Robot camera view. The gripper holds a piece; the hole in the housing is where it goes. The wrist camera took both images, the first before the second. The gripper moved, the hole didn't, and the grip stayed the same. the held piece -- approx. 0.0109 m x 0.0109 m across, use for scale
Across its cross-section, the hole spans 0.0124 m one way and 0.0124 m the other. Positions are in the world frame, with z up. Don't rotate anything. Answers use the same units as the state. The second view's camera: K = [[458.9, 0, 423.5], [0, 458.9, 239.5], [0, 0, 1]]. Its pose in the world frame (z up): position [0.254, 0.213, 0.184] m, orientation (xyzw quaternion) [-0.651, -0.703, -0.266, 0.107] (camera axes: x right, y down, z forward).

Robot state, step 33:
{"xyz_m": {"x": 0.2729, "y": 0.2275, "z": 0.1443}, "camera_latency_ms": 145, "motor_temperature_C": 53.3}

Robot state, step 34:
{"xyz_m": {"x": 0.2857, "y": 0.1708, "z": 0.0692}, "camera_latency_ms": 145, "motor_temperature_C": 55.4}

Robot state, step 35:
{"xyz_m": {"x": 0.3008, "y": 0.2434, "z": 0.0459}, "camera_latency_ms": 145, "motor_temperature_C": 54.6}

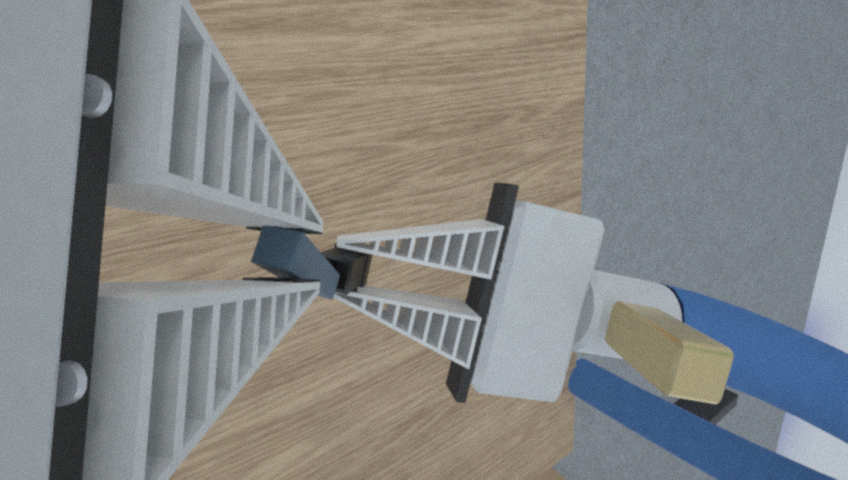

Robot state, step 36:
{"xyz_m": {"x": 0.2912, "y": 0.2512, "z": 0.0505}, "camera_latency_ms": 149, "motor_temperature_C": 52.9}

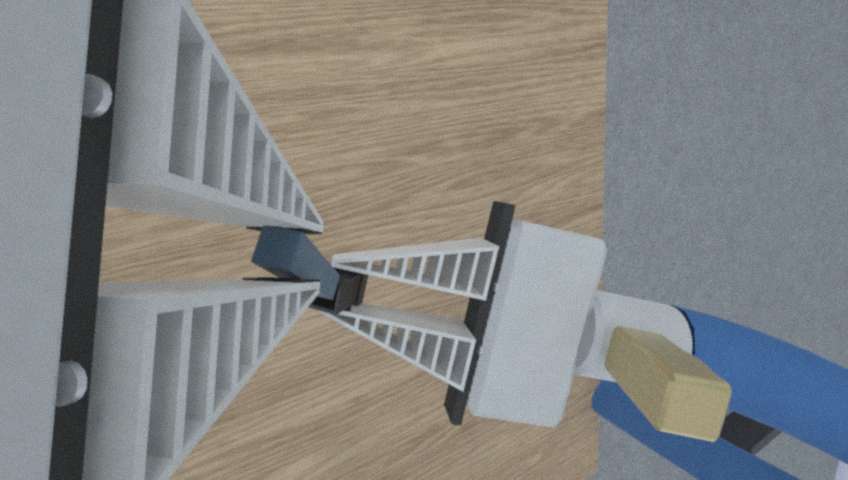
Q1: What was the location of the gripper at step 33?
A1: {"x": 0.2729, "y": 0.2275, "z": 0.1443}
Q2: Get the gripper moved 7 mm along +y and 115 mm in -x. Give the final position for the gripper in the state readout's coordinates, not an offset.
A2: {"x": 0.1762, "y": 0.2582, "z": 0.0505}
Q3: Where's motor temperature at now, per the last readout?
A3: 52.9 C
